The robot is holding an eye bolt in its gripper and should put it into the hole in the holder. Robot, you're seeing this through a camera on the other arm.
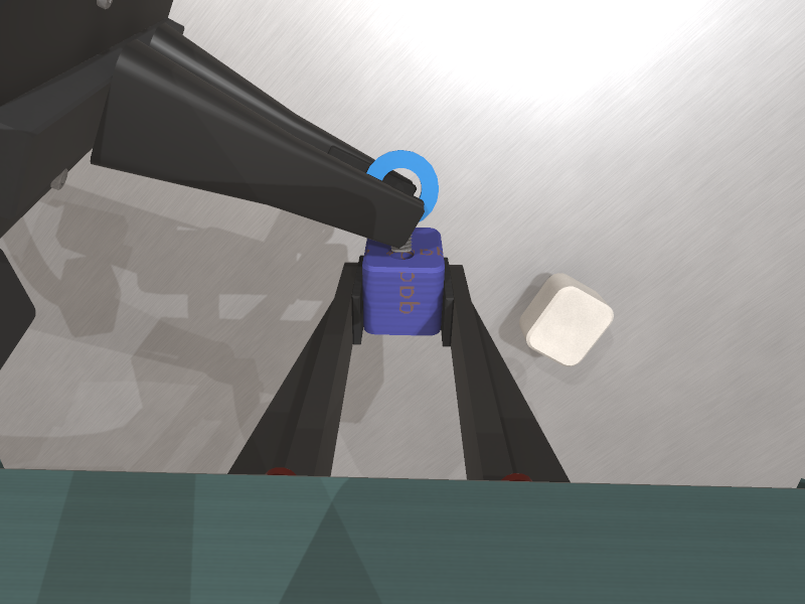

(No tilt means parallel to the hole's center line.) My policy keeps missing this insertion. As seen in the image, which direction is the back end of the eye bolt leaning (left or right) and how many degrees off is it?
Left, 2 degrees
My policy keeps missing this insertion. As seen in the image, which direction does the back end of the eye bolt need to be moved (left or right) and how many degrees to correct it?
Right, 2 degrees
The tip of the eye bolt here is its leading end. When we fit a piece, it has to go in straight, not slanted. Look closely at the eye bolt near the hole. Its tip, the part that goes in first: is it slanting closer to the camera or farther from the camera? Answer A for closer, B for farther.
A
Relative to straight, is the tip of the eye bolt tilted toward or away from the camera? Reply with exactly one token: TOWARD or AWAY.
TOWARD
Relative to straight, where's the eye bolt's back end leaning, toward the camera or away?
It's leaning away from the camera.
